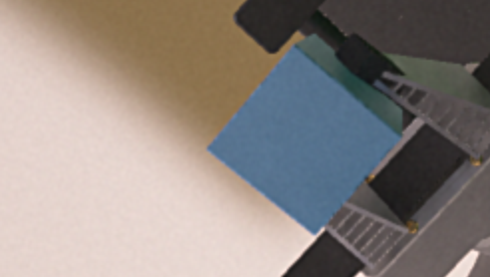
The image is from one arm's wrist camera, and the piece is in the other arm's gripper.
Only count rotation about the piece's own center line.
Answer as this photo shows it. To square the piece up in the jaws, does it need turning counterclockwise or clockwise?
clockwise
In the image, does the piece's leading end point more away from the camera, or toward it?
toward
